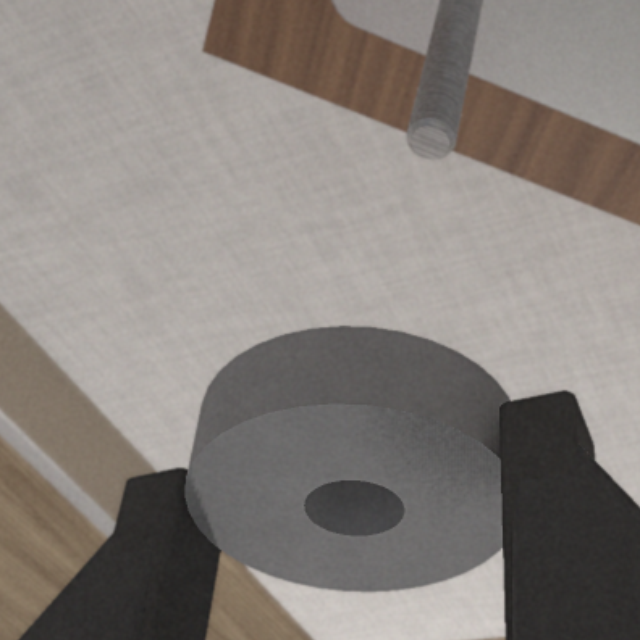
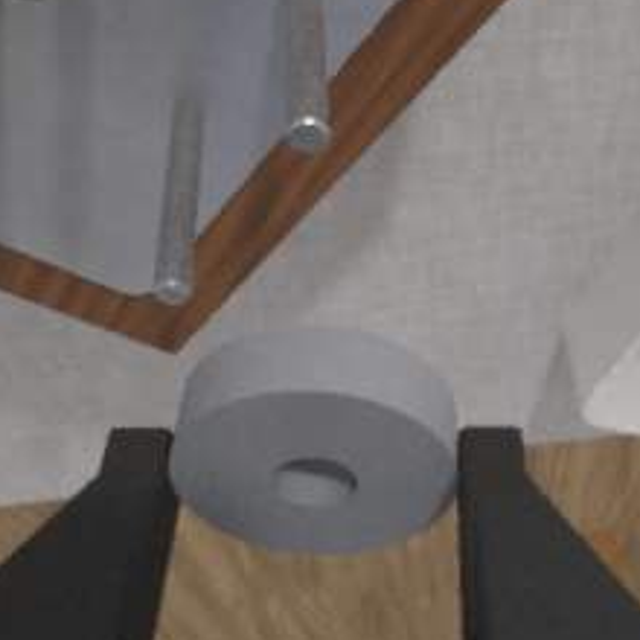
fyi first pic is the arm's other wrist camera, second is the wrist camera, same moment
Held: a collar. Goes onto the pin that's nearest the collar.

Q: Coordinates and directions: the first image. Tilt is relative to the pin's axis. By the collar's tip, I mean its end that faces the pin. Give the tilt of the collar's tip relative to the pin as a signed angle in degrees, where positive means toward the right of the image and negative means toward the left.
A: -6°
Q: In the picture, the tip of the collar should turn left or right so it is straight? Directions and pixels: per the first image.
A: right
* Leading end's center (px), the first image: [360, 432]
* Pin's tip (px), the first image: [430, 142]
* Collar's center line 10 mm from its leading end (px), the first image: [354, 503]
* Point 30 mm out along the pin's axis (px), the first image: [401, 272]
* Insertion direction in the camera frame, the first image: [0.11, -0.73, 0.68]
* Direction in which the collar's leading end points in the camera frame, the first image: [0.01, -0.76, 0.65]
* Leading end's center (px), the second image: [320, 416]
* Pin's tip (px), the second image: [307, 138]
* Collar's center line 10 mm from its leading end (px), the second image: [315, 478]
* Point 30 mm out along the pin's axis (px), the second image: [310, 265]
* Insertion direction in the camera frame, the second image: [-0.08, -0.80, 0.59]
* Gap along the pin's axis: 57.9 mm
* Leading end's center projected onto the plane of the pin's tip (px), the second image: [312, 138]
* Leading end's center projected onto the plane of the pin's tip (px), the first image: [425, 143]
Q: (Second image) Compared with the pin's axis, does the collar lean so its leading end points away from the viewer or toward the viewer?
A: Away
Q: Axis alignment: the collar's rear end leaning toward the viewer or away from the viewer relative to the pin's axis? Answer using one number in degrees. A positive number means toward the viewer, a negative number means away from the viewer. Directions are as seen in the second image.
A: 4
